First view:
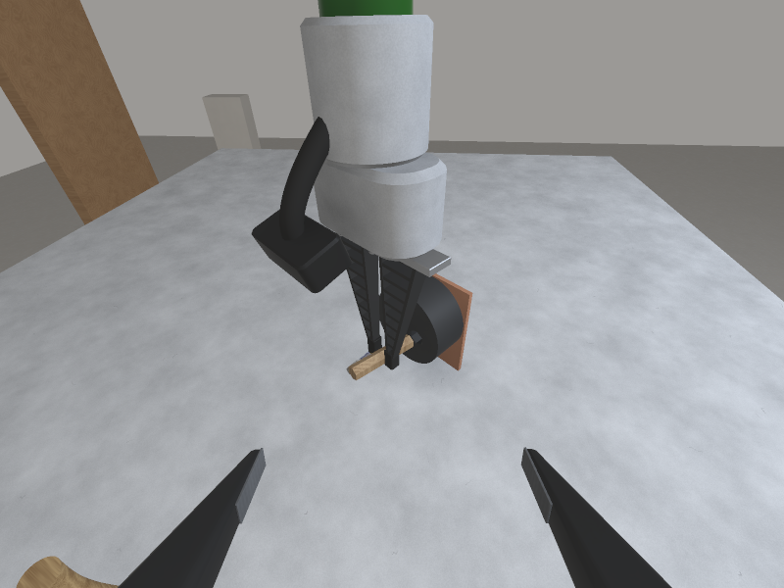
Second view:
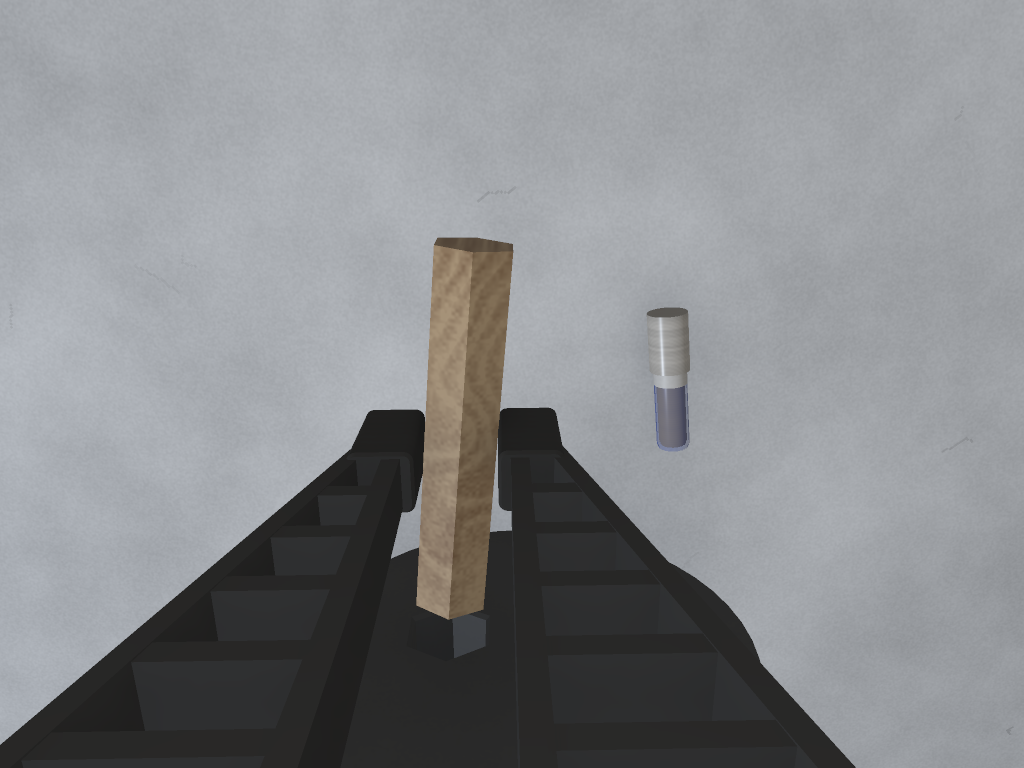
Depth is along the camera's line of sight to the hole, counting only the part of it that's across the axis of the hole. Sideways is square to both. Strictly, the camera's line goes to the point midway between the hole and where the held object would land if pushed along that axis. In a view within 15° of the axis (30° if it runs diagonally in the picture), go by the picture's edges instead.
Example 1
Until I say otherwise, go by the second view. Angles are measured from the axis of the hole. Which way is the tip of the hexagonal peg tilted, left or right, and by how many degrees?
Left, 5 degrees

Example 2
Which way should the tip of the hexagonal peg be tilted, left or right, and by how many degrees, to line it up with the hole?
Right, 5 degrees

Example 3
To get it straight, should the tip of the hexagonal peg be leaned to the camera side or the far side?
Lean it 2° to the camera side.

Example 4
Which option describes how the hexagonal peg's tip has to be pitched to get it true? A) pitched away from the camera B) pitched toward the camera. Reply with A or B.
B

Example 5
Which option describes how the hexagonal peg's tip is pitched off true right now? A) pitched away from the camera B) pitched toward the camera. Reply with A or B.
A

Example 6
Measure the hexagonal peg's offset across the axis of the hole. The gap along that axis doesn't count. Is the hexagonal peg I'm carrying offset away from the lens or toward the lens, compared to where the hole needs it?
It's offset toward the lens.

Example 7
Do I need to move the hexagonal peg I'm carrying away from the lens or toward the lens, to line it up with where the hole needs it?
I need to move it away from the lens.

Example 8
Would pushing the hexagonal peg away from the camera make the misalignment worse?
No
